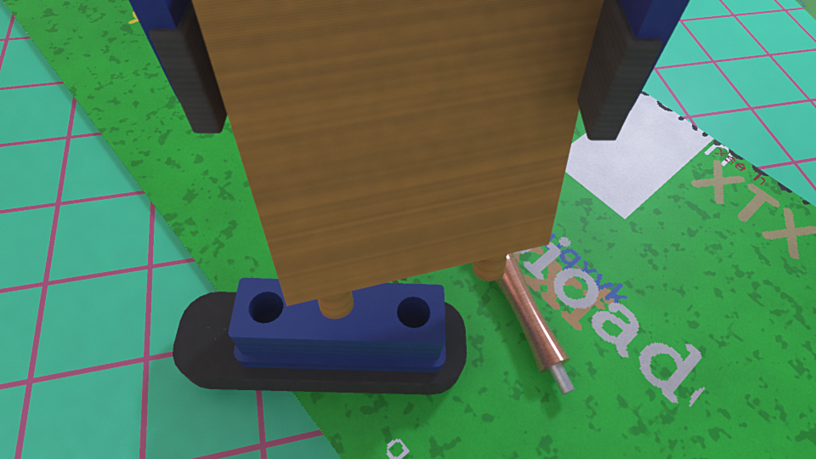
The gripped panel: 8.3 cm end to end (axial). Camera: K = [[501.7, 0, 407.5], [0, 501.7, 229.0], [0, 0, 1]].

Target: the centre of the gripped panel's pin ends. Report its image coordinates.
(415, 288)

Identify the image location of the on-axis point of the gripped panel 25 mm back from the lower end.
(412, 218)

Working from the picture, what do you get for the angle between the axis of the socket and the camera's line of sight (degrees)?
23°

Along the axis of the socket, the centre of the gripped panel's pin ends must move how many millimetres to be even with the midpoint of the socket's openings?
13.7 mm

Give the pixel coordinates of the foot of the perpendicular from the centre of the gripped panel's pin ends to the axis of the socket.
(337, 289)

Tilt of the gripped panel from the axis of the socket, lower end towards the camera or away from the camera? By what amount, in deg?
towards, 15°

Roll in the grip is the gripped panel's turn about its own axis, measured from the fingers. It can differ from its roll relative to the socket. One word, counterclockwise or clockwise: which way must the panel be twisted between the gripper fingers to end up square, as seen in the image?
clockwise

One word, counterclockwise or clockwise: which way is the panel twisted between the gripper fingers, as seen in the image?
counterclockwise

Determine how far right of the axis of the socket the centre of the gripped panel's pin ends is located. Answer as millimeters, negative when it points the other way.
20.7

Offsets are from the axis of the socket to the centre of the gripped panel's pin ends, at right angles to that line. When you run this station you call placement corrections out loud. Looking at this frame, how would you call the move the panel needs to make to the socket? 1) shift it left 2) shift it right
1

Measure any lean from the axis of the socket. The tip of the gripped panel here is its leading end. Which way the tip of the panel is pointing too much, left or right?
It points too much to the right.

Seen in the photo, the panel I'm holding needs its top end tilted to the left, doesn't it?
No

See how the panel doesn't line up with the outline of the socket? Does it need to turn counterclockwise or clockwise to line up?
clockwise

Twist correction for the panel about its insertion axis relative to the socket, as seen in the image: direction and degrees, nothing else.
clockwise 16°

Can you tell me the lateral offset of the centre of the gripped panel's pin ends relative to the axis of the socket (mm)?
20.7 mm
